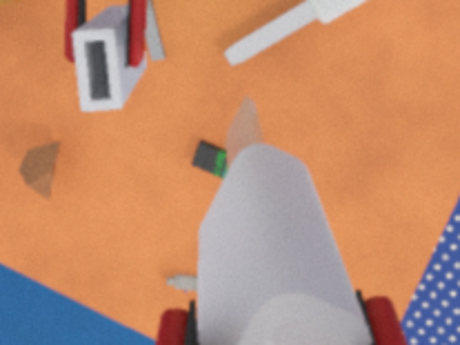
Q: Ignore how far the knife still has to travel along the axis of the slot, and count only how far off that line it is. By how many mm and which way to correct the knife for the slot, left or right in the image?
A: 34 mm left

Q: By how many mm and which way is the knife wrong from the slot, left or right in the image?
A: 34 mm right

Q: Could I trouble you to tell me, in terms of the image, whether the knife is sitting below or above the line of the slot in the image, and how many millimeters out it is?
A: Below, 9 mm

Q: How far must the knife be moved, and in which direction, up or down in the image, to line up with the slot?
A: 9 mm up

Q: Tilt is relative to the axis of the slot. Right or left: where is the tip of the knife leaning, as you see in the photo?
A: left

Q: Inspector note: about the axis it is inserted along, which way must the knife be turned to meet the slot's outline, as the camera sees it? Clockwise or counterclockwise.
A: counterclockwise
